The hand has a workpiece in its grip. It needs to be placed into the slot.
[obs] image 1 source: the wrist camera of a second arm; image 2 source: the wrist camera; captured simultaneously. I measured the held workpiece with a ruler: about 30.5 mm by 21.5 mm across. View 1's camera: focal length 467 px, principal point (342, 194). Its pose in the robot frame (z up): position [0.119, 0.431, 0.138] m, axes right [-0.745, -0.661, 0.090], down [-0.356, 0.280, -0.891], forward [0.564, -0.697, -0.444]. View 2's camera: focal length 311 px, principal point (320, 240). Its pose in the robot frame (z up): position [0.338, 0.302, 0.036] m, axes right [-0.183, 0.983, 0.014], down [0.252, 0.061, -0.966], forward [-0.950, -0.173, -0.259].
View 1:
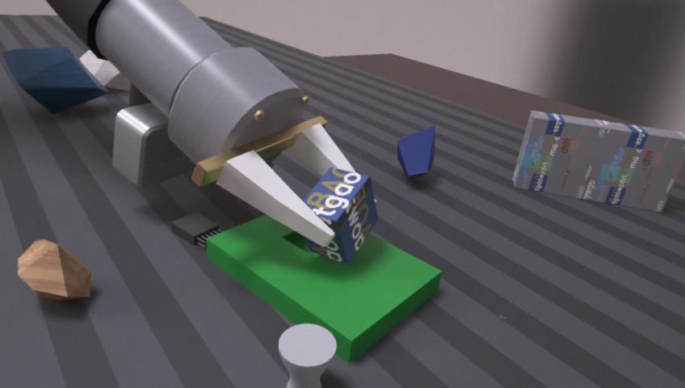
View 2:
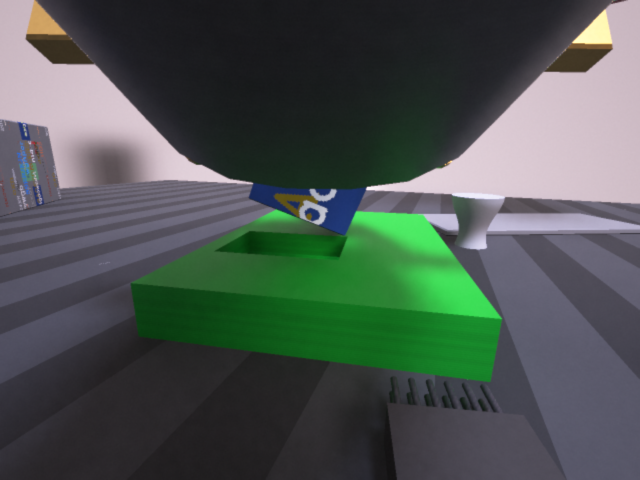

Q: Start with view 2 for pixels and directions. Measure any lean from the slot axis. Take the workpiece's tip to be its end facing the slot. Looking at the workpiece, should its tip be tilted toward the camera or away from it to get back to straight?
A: toward
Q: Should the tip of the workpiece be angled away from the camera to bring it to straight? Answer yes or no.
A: no
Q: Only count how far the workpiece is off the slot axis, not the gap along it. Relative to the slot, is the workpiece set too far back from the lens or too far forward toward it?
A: Too far back from the lens, 15.0 mm.
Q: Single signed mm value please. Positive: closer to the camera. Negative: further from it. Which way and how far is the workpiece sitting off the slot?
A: -15.0
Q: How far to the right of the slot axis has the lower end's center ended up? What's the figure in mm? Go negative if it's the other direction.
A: +4.0
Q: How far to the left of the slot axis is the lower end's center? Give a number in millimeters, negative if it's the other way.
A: -4.0
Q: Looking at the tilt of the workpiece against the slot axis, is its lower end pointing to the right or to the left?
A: left
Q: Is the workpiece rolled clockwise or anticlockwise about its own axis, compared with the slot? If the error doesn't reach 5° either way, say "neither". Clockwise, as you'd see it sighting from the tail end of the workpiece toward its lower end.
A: anticlockwise
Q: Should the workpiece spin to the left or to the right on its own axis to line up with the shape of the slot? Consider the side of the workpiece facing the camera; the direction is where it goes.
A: left
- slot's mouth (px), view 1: (320, 235)
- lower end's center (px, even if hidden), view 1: (344, 235)
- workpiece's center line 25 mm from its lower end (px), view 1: (335, 198)
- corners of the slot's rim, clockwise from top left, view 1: (281, 237), (325, 216), (358, 234), (314, 257)
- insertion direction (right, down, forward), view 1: [-0.09, 0.89, 0.44]
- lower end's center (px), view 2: (300, 208)
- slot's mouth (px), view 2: (287, 243)
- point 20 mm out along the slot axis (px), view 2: (286, 171)
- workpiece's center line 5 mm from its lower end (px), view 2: (305, 194)
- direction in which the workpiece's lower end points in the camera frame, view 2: [-0.38, 0.87, 0.33]
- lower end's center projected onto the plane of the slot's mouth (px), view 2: (300, 231)
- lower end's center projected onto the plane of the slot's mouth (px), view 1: (343, 248)
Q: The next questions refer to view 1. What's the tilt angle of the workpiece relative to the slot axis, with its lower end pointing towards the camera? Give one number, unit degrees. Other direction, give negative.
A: -16
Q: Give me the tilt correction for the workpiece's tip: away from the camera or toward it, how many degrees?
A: Toward the camera, 16°
